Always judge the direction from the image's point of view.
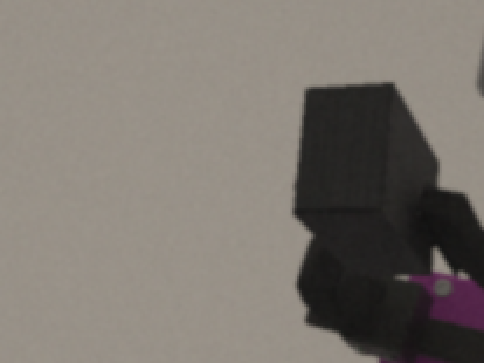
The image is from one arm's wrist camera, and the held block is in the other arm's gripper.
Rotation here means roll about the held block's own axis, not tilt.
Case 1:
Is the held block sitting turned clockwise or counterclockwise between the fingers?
Counterclockwise
